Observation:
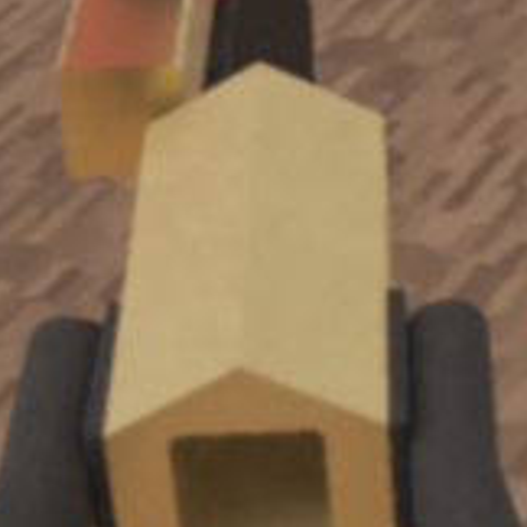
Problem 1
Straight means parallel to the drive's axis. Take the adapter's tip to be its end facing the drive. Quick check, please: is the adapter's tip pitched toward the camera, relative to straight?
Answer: Yes
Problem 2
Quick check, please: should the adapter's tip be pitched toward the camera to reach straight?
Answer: No
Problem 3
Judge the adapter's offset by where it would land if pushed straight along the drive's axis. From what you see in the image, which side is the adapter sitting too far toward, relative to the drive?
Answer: The right
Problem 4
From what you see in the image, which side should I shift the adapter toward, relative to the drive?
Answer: The left
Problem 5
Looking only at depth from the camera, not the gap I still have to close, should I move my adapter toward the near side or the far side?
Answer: Toward the near side.
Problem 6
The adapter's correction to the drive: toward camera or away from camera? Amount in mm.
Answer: Toward camera, 2.2 mm.
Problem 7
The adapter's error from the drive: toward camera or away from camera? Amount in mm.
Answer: Away from camera, 2.2 mm.
